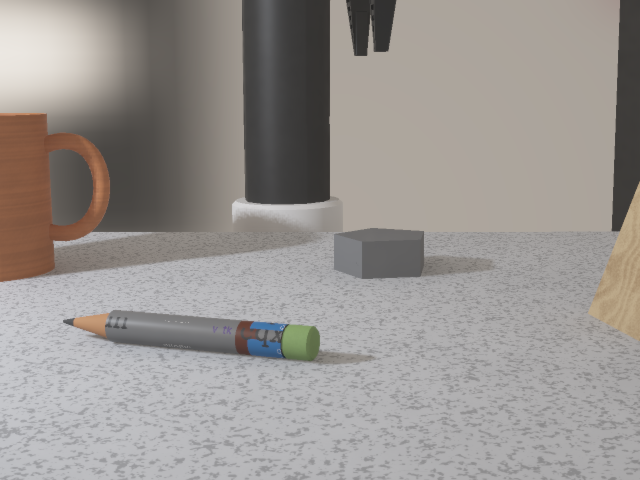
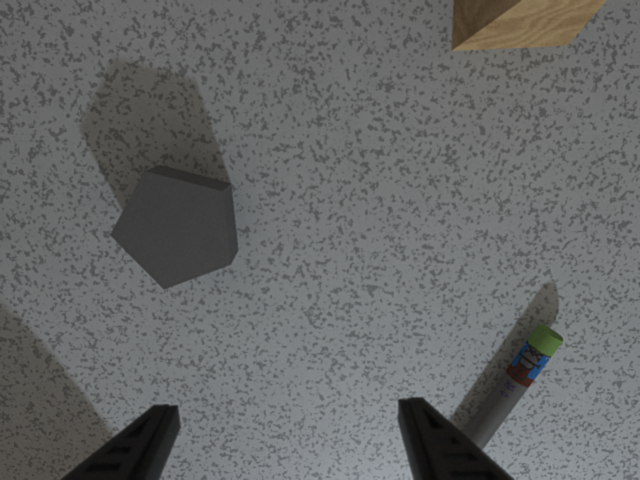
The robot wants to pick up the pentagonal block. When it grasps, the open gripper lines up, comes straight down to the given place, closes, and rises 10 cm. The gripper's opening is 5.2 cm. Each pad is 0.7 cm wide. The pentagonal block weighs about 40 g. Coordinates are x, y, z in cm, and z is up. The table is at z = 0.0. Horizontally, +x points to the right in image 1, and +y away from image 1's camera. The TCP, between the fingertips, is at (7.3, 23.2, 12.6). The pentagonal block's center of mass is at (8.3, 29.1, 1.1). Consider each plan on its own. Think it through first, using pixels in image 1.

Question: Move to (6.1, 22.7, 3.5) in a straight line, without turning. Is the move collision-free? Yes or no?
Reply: Path of the gripper's tip: (370, 53) to (347, 227)
Height above the table: 12.6 cm to 3.5 cm
Nothing is in the way.
Answer: Yes

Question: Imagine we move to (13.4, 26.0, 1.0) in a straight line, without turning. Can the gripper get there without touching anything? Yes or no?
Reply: Path of the gripper's tip: (370, 53) to (475, 262)
Height above the table: 12.6 cm to 1.0 cm
Nothing is in the way.
Answer: Yes
